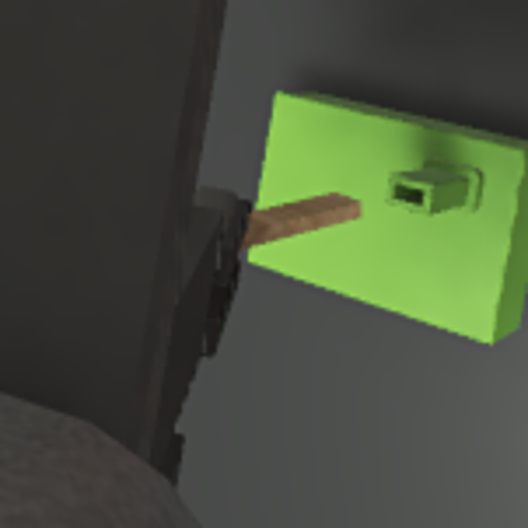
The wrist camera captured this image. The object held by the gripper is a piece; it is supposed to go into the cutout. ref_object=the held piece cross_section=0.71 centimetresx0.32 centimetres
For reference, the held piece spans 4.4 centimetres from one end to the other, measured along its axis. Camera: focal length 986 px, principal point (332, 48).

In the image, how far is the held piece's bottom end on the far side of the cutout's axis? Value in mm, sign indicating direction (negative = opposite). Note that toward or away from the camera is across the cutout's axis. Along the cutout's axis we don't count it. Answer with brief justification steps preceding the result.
Leading end at (348, 204), cutout at (408, 194)
Gap along the axis ≈ 32.9 mm
Pushed straight in, it lands at (420, 190)
Its miss has a component of 13.1 px towards the camera
Scale that way ≈ 4.09 px/mm
Offset = 13.1 / 4.09 = 3.2 mm
Answer: -3.2
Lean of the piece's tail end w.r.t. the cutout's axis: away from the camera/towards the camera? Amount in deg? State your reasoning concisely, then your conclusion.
Leading end at (348, 204)
20 mm back along its center line: (270, 224)
If it were straight, that would be at (292, 215)
The difference has a component of 24.9 px away from the camera
At about 4.79 px/mm, that's 24.9 / 4.79 = 5.2 mm
Its tail end leans asin(5.2 / 20) = 15° that way, so its leading end points towards the camera
Answer: Away, 15°
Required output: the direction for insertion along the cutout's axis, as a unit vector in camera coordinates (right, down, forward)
[0.50, 0.04, 0.87]
